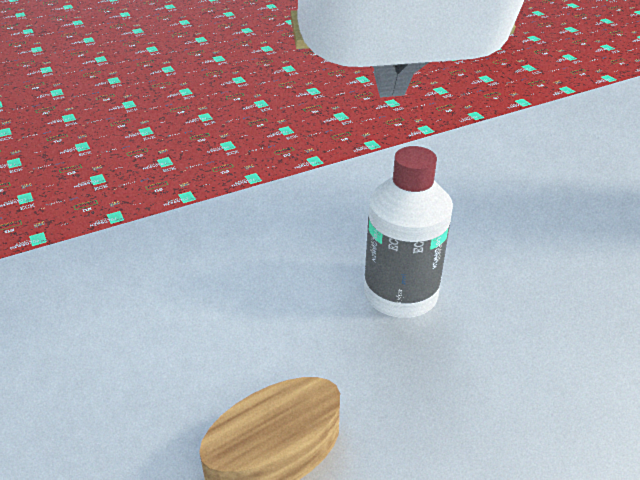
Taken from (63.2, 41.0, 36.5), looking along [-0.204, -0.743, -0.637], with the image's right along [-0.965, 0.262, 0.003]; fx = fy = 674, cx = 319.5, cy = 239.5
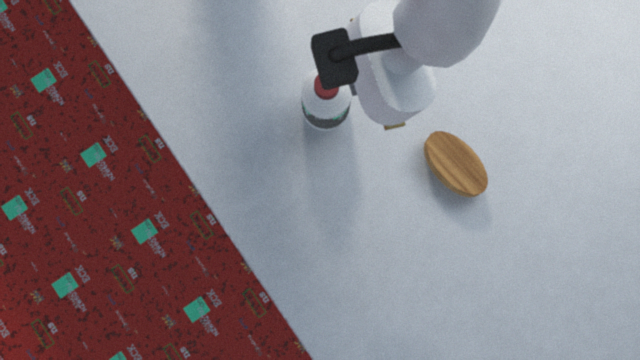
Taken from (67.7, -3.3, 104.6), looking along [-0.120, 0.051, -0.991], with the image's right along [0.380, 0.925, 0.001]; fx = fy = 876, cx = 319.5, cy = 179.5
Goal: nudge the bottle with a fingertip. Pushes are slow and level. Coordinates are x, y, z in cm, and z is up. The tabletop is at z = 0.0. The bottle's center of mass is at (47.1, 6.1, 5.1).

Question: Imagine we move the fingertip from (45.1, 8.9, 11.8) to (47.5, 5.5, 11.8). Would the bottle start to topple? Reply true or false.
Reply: true
